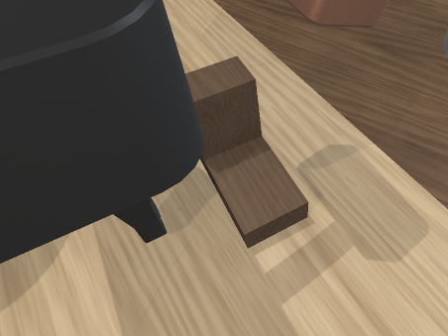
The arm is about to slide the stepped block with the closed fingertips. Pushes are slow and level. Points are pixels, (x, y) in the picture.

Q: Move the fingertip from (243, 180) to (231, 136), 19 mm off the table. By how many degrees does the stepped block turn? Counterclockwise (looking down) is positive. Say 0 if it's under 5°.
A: 0
